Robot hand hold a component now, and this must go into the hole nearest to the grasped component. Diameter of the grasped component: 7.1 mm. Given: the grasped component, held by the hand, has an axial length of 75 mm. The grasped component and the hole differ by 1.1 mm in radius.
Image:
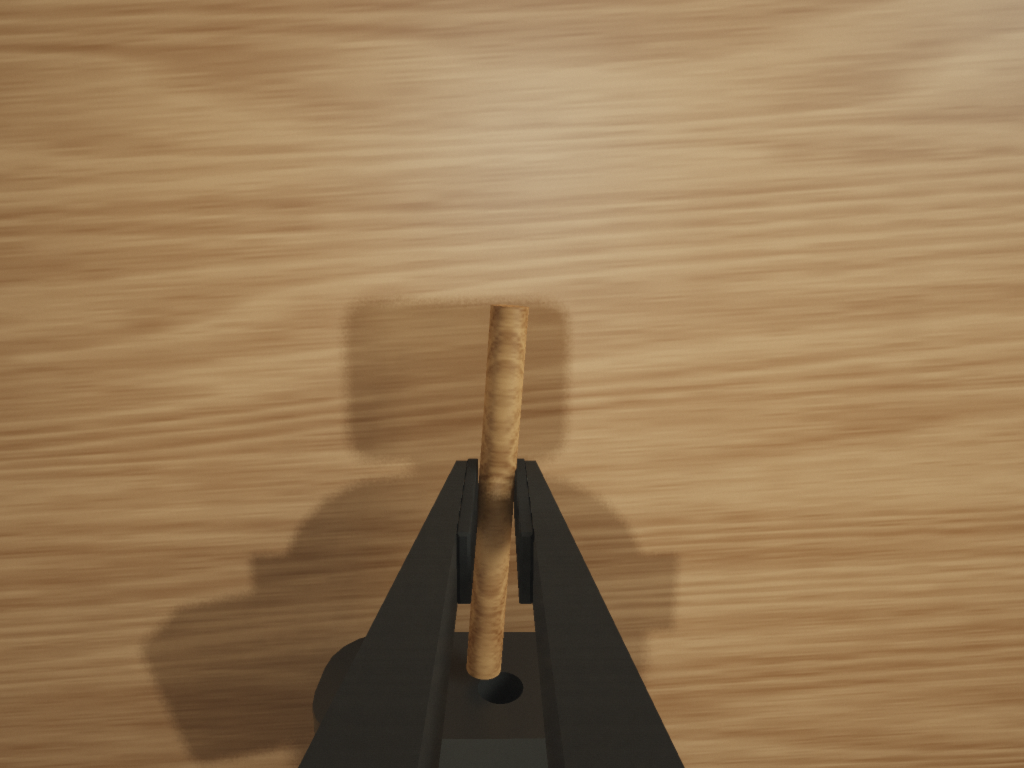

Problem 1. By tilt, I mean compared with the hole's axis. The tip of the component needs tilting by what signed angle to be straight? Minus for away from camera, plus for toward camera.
-2.6°

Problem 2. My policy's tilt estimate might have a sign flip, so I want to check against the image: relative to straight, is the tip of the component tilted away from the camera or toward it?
The tip is tilted toward the camera.

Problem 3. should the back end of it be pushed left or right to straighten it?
left

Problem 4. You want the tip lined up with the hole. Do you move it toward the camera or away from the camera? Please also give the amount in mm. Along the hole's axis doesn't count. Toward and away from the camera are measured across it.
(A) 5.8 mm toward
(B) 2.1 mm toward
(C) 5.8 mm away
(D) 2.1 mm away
B

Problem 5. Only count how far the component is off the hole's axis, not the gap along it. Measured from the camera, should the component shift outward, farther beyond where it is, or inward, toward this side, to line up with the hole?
Inward

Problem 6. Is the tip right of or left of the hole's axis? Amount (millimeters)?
Left, 3.5 mm

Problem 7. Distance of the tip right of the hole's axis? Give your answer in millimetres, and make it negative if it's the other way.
-3.5

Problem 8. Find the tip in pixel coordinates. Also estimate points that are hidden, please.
(483, 668)

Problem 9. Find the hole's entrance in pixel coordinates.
(500, 687)

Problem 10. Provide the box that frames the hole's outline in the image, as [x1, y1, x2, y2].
[477, 671, 523, 703]

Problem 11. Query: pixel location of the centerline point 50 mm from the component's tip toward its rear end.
(500, 434)

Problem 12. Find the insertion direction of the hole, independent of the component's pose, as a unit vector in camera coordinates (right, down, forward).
[0.00, 0.98, 0.22]

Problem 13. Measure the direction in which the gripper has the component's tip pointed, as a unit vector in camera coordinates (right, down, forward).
[-0.07, 0.98, 0.17]

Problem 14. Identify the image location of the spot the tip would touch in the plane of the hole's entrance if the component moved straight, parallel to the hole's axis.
(483, 680)

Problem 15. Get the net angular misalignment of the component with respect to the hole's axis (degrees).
4.8°
